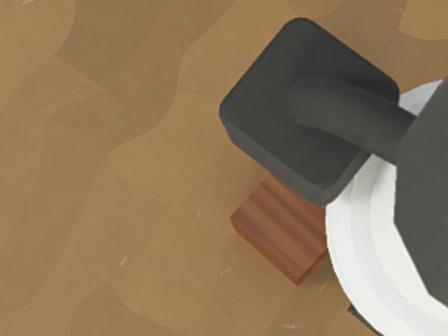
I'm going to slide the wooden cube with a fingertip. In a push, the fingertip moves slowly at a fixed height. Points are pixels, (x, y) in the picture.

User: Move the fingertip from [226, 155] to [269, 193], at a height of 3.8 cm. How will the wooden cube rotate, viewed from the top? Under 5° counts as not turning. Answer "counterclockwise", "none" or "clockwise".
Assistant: none
